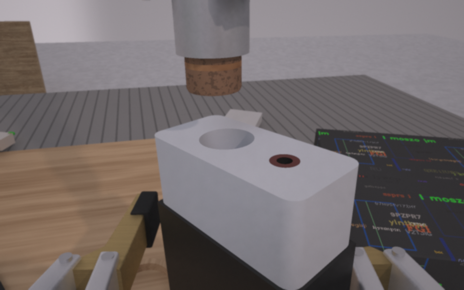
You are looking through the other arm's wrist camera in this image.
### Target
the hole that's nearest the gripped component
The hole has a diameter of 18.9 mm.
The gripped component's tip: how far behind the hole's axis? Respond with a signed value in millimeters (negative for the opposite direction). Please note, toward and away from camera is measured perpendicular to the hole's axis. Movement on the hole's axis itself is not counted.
-3.7
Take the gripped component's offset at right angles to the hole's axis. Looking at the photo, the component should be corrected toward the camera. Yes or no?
No
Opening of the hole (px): (226, 138)
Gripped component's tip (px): (214, 88)
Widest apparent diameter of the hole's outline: 55 px
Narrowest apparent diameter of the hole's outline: 21 px
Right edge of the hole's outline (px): (254, 136)
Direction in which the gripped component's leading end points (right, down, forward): [0.02, 0.91, 0.41]
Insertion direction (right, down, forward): [0.03, 0.92, 0.40]
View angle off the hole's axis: 67.9°
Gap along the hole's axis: 18.1 mm
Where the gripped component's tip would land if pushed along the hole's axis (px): (217, 143)
